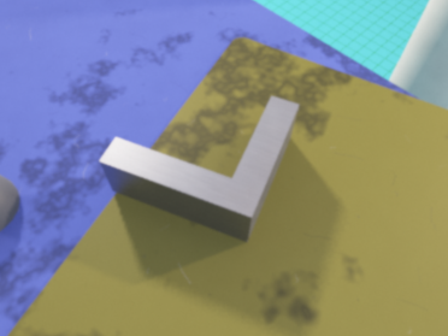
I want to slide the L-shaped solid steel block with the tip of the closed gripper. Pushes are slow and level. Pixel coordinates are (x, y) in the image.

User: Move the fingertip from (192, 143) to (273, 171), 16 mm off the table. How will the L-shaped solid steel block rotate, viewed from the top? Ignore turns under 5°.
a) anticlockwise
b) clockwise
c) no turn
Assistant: b
